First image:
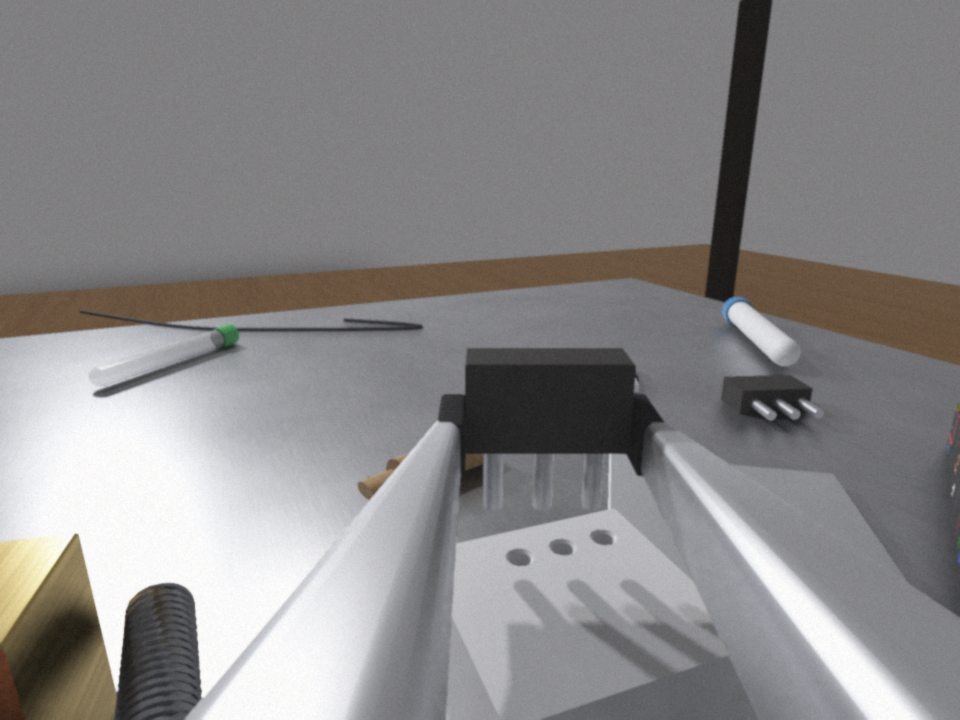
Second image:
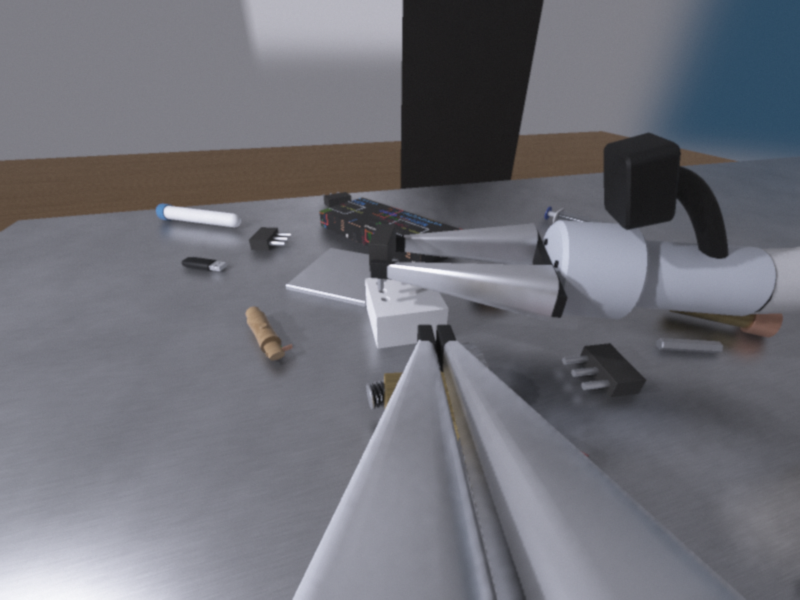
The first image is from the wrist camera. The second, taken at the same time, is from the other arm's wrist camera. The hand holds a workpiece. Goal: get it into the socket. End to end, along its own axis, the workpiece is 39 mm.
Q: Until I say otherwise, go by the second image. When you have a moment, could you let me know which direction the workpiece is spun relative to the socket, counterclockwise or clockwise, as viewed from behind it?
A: Clockwise

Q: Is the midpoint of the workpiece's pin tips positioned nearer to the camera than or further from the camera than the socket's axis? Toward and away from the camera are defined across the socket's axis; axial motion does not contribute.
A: Nearer

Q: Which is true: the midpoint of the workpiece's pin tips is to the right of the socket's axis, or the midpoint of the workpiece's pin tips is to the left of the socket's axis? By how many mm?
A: Right, 0.8 mm

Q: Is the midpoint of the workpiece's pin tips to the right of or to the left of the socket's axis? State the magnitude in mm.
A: Right, 0.8 mm
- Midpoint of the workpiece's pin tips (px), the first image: (542, 505)
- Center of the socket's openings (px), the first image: (562, 546)
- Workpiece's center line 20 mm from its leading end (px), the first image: (544, 430)
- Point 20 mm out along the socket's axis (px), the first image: (566, 477)
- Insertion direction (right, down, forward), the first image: [0.00, 0.95, 0.31]
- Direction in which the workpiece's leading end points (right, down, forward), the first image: [0.00, 0.95, 0.31]
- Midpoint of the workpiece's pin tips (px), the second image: (383, 280)
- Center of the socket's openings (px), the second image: (382, 290)
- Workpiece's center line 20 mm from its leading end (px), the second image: (383, 257)
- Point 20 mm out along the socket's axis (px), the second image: (382, 268)
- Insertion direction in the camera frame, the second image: [-0.01, 0.82, 0.57]
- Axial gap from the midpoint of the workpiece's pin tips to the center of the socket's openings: 13.4 mm
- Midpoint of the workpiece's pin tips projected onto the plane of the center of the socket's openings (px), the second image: (383, 295)
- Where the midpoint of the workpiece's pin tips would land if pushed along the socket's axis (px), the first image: (540, 551)
